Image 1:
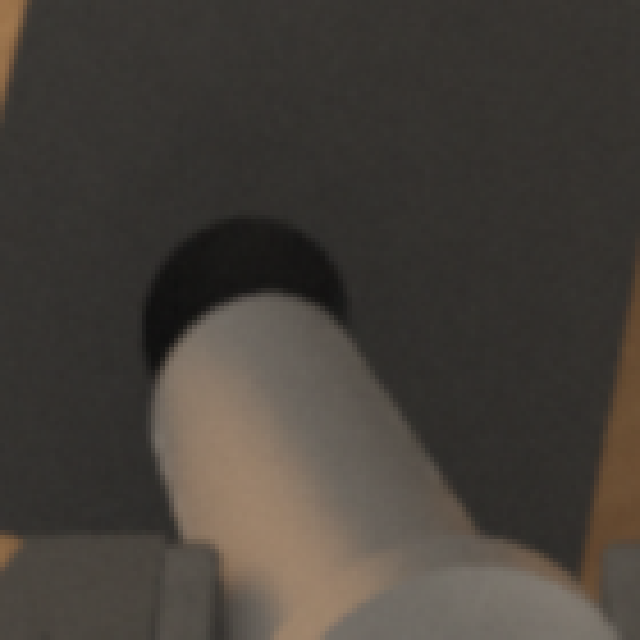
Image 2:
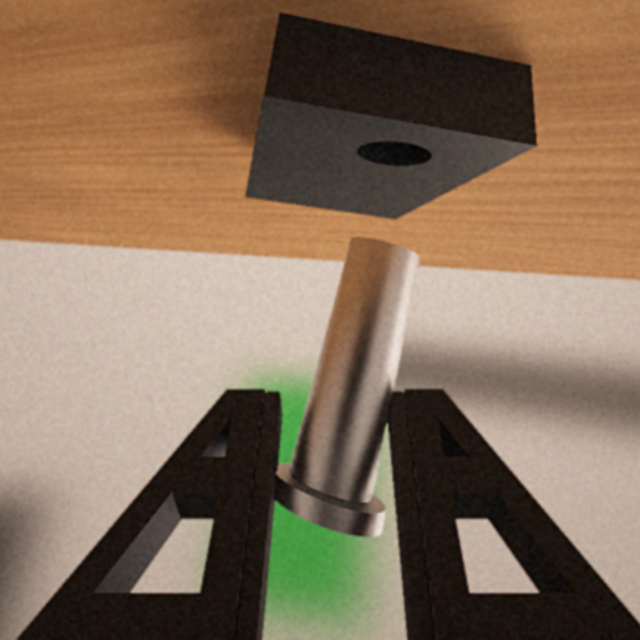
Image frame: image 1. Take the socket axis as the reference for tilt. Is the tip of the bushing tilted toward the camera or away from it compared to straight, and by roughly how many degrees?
Toward the camera, 3°
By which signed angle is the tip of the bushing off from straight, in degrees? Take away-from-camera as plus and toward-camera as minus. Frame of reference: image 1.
-3°
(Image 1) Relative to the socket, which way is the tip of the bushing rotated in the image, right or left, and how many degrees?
Left, 10 degrees
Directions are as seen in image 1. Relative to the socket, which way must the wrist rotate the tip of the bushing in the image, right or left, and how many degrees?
Right, 10 degrees
